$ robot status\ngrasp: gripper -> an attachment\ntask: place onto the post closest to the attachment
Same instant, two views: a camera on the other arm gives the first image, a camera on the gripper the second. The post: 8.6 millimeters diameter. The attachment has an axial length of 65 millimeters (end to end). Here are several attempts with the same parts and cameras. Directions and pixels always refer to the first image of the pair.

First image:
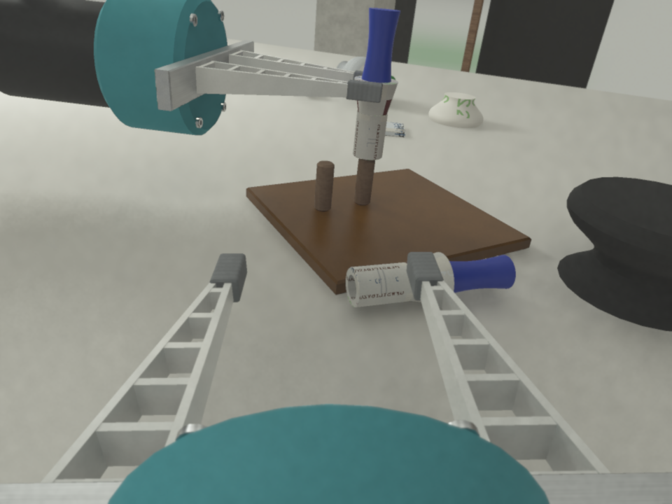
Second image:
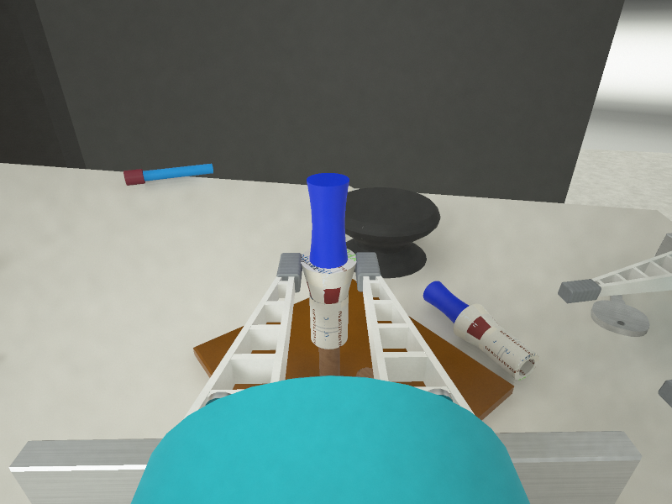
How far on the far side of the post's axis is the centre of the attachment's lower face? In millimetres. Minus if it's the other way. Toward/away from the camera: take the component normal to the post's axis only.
0.0
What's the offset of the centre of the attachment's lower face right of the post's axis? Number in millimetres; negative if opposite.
0.0
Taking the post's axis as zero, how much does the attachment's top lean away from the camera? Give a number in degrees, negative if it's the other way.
0
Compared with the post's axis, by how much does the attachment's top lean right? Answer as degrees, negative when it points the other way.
0

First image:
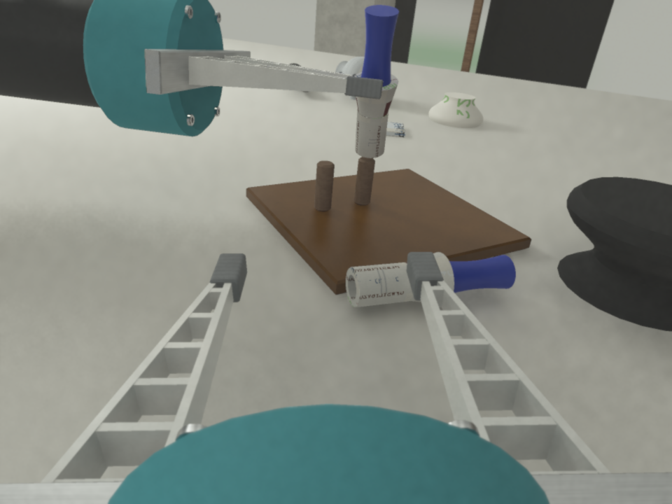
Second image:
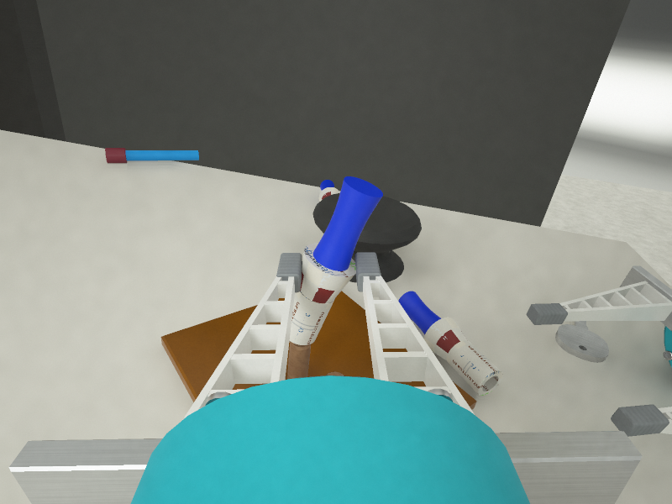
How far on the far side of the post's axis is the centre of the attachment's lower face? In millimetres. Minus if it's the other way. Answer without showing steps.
1.1
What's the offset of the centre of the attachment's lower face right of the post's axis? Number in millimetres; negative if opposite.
0.7
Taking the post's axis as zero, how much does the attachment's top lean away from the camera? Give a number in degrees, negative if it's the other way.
-15
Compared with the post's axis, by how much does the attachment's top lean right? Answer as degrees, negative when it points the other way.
-2
